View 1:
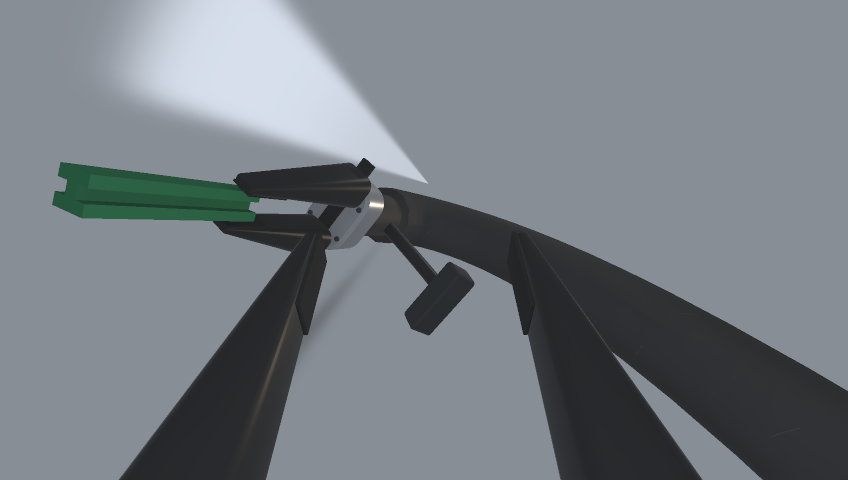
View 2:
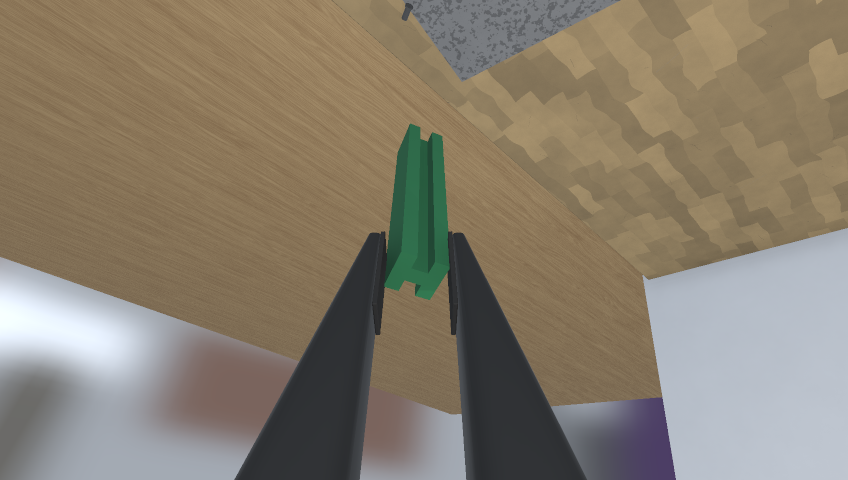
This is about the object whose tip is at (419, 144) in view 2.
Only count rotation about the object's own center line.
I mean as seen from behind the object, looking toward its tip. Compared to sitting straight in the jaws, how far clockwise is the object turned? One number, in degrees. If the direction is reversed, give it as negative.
23
